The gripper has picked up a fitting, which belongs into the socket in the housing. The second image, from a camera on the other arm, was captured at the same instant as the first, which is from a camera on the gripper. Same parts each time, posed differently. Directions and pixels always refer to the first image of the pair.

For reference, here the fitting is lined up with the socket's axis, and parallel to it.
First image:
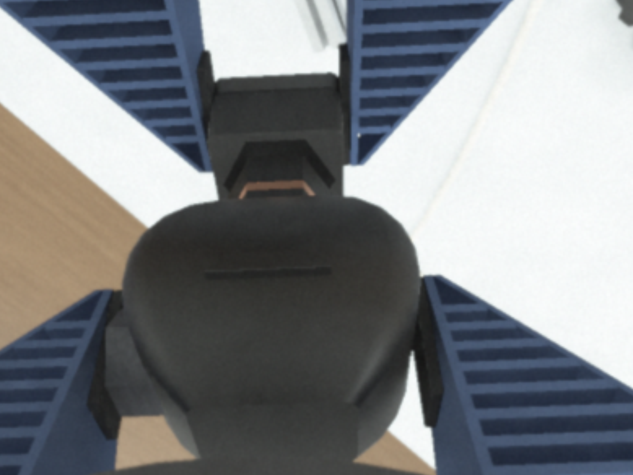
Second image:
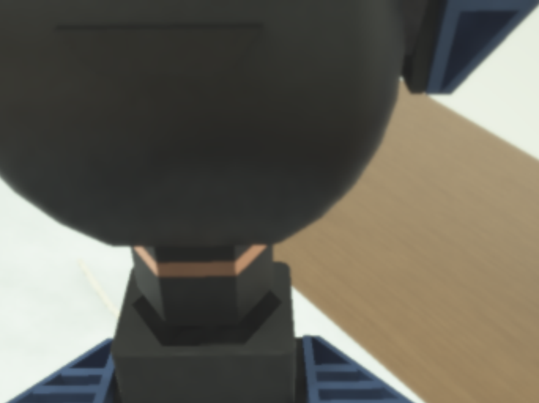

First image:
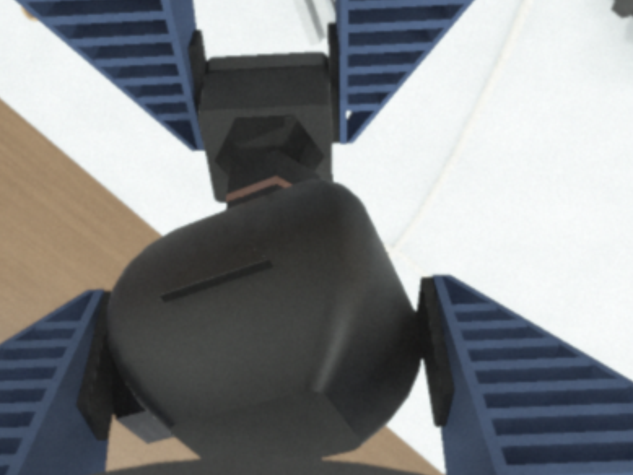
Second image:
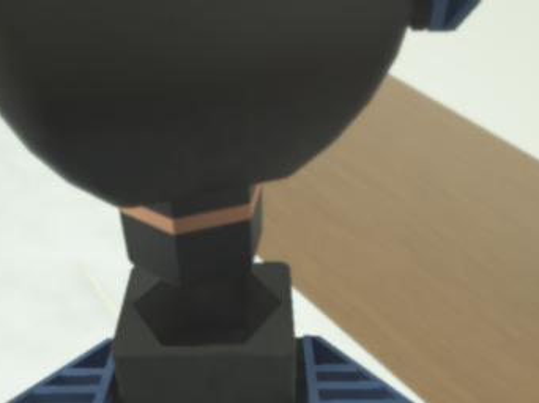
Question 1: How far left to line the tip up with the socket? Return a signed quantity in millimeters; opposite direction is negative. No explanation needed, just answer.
1

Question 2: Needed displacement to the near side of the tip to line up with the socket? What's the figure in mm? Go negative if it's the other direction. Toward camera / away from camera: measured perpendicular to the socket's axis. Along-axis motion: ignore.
2

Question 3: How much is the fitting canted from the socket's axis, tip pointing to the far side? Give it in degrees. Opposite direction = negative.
0.0

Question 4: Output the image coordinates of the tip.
(273, 190)

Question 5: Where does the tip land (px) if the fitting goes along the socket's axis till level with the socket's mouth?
(273, 164)

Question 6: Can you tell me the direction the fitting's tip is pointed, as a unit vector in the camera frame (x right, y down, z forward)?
[-0.02, -0.77, 0.64]
